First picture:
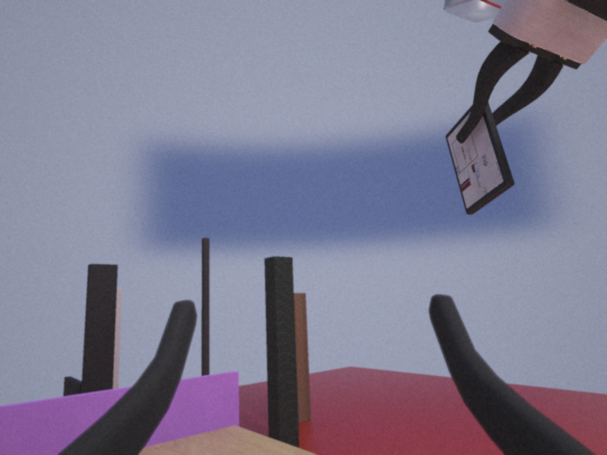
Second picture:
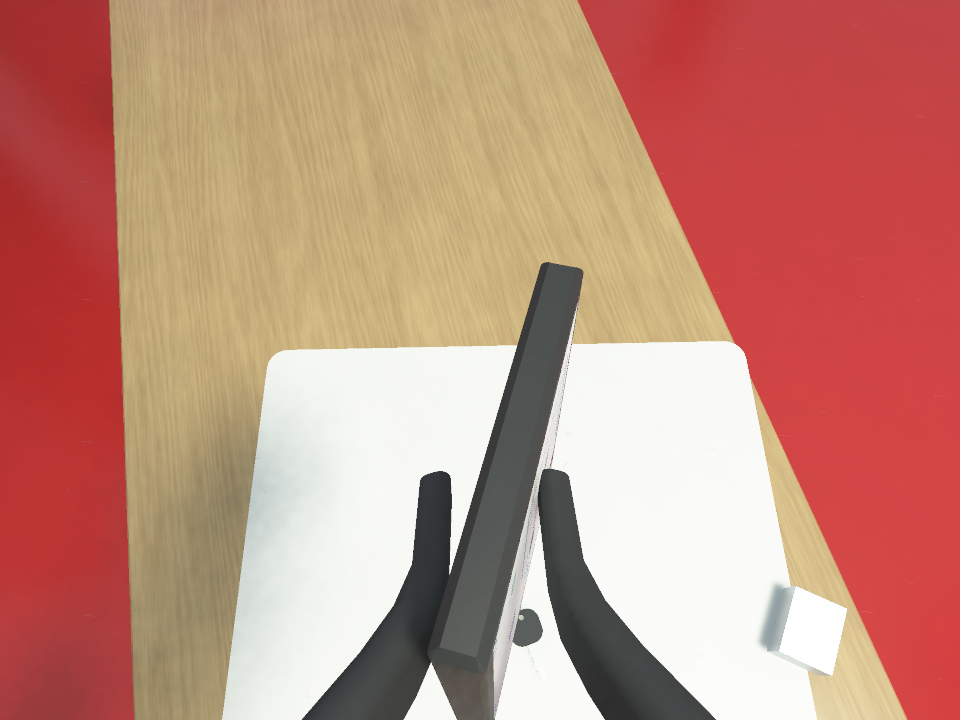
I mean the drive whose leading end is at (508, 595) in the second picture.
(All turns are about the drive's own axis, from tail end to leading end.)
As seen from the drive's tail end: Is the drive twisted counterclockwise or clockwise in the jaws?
Clockwise
